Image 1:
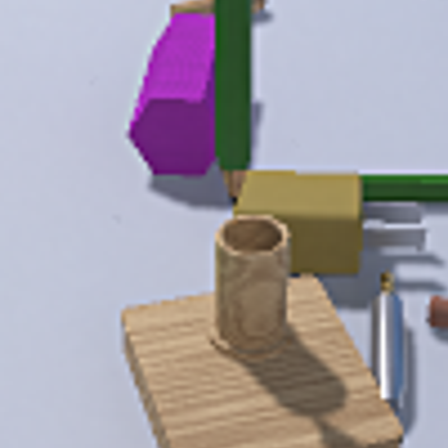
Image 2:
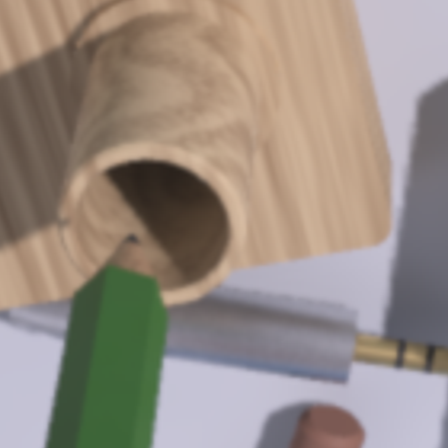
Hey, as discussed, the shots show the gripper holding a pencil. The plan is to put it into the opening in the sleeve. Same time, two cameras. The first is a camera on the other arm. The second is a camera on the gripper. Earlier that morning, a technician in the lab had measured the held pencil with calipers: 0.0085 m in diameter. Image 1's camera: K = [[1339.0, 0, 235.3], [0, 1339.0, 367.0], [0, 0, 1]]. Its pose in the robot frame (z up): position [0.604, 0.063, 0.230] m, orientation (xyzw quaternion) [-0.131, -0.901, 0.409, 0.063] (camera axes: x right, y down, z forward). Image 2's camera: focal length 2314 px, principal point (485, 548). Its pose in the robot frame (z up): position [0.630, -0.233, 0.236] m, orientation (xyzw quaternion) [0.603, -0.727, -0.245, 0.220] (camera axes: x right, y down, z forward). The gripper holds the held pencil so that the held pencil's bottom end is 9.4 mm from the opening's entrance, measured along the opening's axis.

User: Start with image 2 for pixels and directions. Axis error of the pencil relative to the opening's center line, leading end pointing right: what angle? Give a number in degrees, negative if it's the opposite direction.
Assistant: -1
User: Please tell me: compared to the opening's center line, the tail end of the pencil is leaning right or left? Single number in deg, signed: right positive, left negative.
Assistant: 1
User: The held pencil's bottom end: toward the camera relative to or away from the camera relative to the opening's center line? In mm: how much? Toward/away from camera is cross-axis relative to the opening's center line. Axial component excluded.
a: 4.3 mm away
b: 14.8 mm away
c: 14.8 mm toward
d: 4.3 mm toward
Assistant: d
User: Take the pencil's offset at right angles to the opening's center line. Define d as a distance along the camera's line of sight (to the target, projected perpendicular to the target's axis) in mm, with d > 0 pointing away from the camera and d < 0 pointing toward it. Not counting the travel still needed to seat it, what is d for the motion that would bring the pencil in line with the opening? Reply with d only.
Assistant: 4.3
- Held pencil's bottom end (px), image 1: (234, 204)
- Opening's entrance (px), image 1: (252, 234)
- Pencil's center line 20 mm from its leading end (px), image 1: (233, 129)
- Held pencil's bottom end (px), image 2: (132, 237)
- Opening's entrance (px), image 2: (151, 228)
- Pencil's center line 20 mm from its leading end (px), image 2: (113, 358)
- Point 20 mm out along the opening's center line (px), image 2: (131, 344)
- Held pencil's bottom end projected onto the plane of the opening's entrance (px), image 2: (141, 186)
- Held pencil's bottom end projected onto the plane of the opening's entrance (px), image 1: (234, 237)
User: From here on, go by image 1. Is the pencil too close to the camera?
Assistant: Yes.
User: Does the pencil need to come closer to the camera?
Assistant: No.
